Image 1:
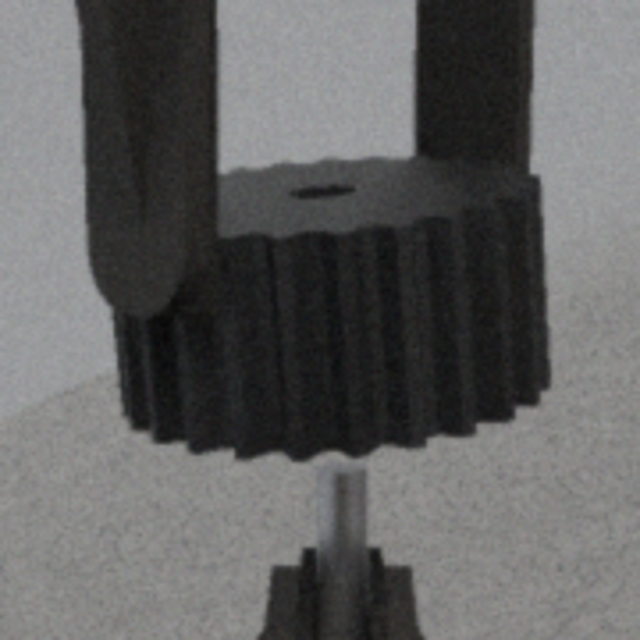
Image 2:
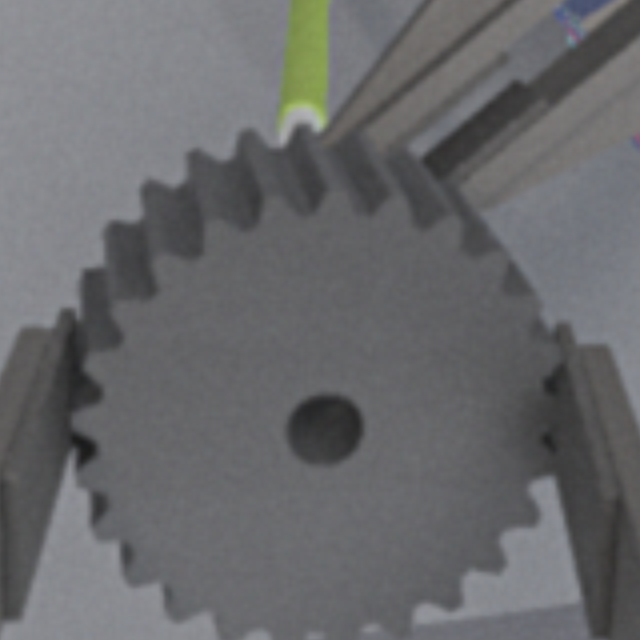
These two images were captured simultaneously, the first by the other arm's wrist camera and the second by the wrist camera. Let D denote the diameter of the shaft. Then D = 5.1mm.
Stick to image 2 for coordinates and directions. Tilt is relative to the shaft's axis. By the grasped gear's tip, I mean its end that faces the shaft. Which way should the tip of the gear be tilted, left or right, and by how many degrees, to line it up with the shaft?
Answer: Right, 9 degrees
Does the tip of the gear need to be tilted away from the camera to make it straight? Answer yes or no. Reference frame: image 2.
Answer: no
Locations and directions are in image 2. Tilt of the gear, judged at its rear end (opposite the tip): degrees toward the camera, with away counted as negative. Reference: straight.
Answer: 2°
